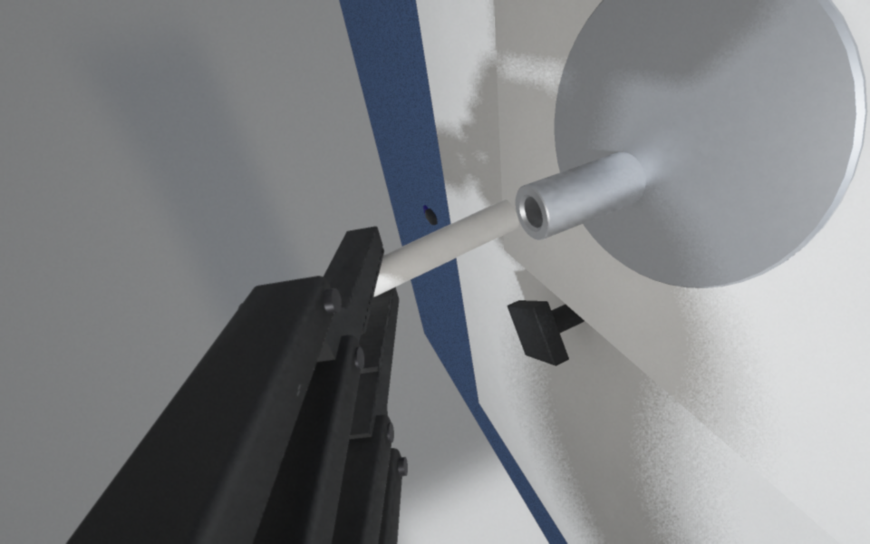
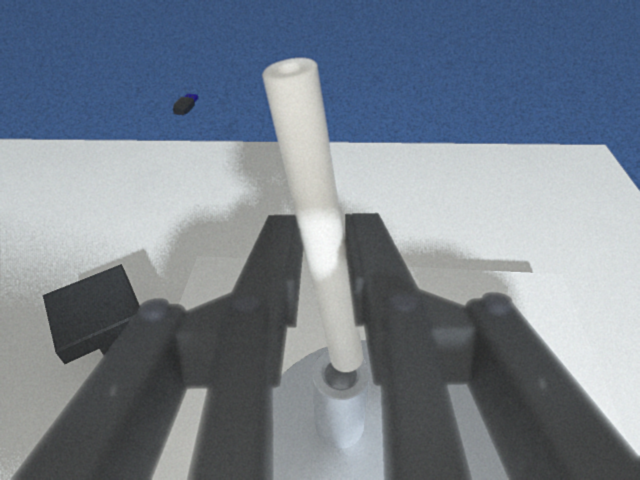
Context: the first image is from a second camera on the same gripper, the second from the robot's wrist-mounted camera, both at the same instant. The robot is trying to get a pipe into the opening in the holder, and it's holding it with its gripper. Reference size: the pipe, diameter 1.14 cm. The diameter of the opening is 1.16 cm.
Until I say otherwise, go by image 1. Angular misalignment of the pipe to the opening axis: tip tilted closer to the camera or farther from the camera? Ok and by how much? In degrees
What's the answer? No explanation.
Closer, 7°
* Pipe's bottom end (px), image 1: (510, 214)
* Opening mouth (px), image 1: (530, 213)
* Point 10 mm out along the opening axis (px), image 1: (506, 222)
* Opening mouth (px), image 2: (340, 372)
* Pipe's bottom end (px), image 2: (346, 357)
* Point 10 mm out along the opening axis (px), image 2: (341, 357)
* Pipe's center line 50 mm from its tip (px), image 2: (325, 251)
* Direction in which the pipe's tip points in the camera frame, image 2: [0.16, 0.76, 0.64]
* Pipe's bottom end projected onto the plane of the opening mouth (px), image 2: (346, 369)
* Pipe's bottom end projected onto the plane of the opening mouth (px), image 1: (528, 207)
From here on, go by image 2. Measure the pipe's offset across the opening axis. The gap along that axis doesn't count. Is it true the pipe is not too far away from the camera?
No
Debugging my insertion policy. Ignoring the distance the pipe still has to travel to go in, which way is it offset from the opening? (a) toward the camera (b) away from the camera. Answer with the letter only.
b
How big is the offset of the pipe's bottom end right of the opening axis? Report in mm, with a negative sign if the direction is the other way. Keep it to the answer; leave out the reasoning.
2.0
